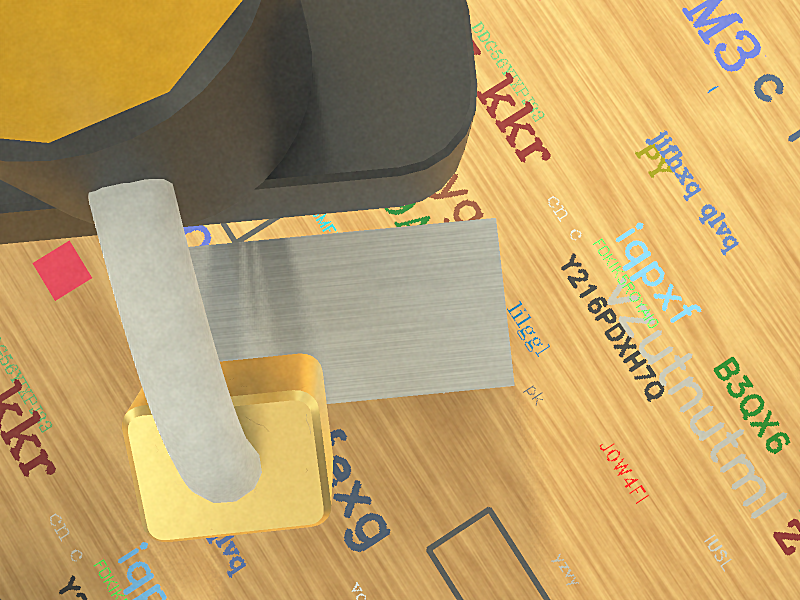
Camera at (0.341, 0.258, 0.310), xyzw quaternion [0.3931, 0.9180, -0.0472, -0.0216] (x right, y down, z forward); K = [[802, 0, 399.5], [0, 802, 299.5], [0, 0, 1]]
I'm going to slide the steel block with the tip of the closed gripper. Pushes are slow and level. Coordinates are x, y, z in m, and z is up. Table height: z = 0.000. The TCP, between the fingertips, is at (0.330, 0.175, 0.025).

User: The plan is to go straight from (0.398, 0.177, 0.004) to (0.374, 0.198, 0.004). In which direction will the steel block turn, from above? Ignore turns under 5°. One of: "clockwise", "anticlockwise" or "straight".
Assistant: straight
